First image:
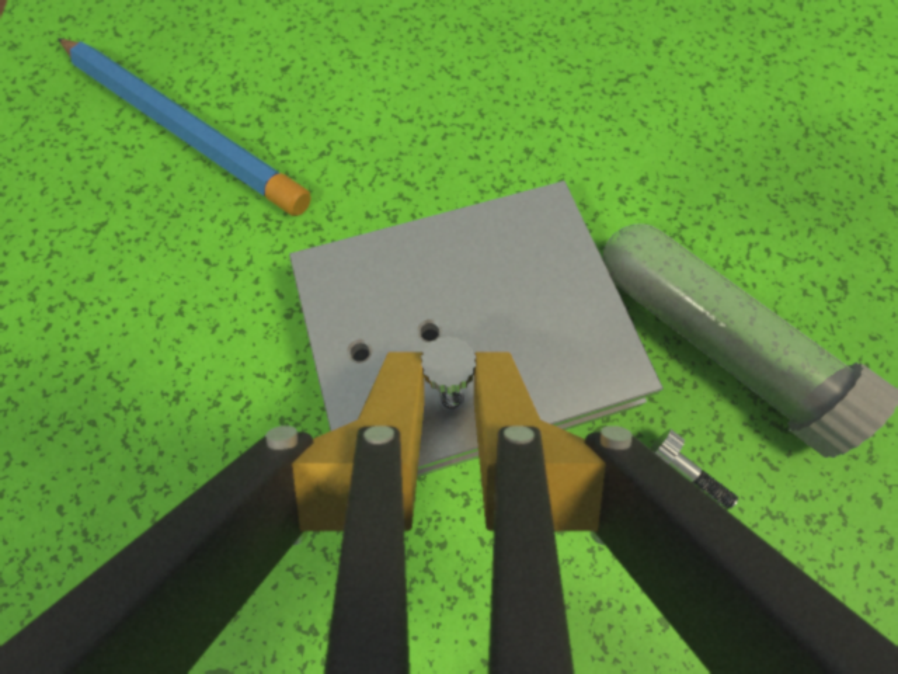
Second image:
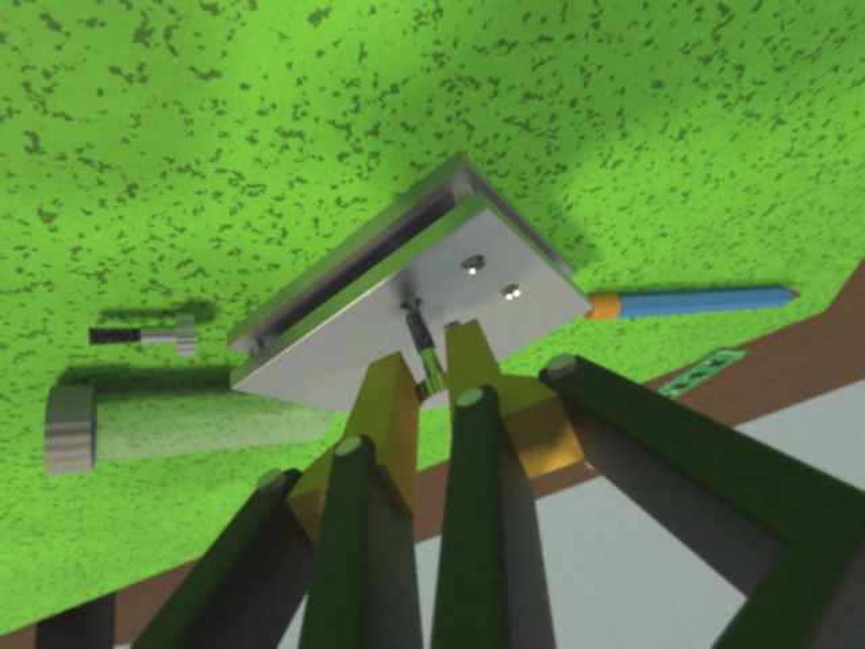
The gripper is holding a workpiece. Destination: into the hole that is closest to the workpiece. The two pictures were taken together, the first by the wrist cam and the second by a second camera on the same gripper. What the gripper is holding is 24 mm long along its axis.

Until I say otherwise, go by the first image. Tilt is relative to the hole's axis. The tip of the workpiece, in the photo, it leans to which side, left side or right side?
right

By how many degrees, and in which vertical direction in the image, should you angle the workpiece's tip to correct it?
5° up

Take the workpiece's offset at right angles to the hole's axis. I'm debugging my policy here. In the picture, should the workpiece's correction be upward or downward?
Upward
